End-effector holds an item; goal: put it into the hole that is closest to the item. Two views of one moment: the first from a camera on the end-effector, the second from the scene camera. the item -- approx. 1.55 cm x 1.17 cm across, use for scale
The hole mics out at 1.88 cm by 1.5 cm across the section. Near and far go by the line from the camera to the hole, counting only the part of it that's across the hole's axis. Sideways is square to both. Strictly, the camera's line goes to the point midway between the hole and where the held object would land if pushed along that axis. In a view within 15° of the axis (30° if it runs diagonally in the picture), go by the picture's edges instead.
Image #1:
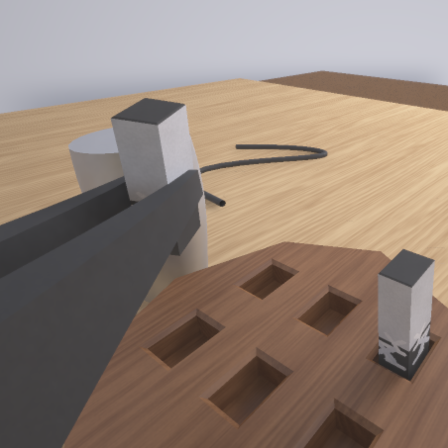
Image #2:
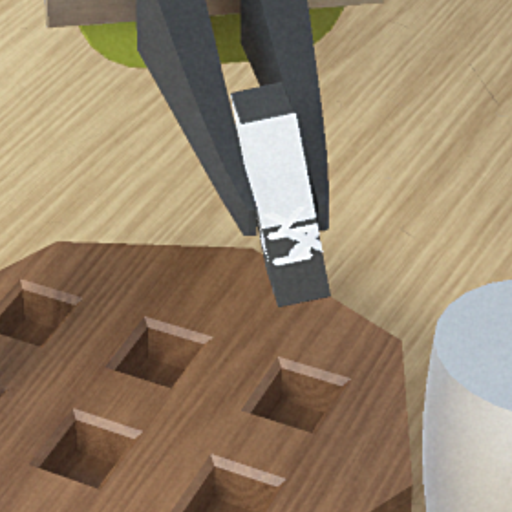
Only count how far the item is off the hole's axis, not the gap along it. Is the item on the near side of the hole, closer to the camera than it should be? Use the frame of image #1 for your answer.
No
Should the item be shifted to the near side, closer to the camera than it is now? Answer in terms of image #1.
Yes
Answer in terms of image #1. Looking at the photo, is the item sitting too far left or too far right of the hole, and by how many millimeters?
Too far right, 5.3 mm
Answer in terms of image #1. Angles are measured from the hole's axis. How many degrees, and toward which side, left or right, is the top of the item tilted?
4 degrees, right
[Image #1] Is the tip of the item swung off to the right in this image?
No.
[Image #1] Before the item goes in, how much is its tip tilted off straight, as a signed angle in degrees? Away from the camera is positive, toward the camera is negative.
+11°
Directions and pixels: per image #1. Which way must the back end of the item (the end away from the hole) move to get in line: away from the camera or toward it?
Away from the camera
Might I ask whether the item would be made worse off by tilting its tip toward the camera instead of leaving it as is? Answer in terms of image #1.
No
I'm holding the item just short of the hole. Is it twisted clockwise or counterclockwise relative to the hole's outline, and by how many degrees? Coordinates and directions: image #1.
Counterclockwise, 32 degrees.
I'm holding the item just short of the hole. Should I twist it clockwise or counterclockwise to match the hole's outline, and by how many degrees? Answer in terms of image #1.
Clockwise, 32 degrees.
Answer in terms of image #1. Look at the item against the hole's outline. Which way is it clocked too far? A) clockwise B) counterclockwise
B
